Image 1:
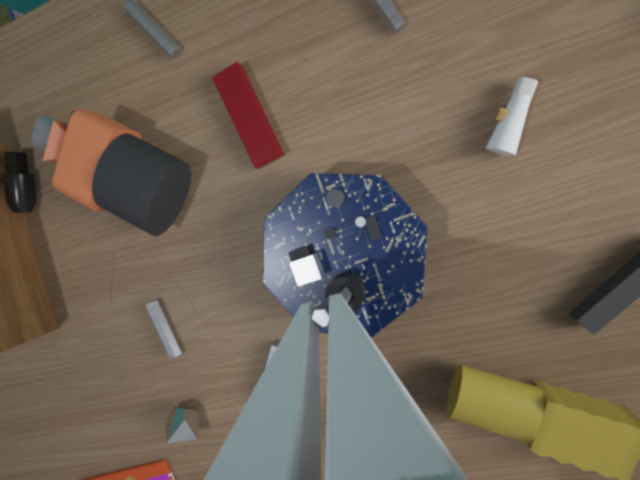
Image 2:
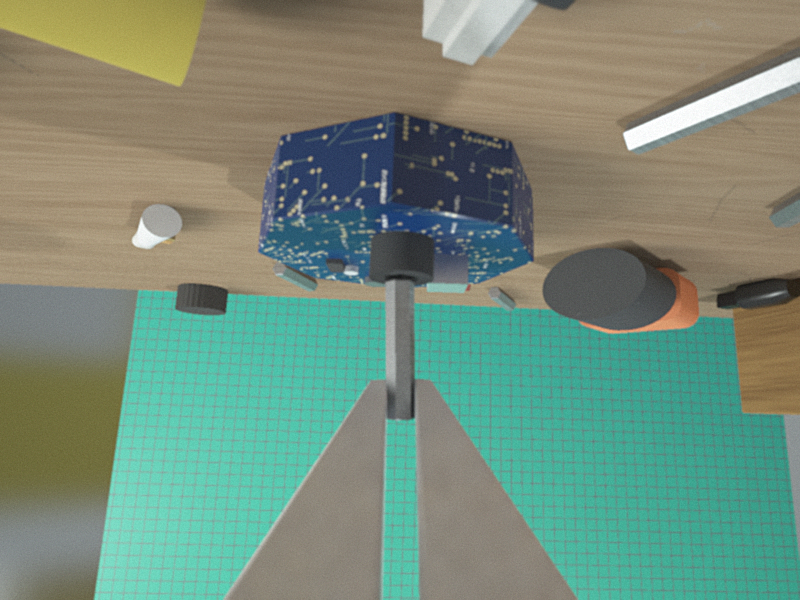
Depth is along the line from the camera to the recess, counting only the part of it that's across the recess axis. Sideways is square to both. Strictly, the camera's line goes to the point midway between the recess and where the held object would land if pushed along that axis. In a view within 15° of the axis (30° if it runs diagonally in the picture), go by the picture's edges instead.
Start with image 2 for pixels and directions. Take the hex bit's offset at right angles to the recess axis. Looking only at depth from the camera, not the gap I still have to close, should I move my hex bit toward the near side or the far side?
Toward the near side.
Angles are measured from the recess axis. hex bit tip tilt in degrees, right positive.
-3
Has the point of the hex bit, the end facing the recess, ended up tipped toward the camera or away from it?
Toward the camera
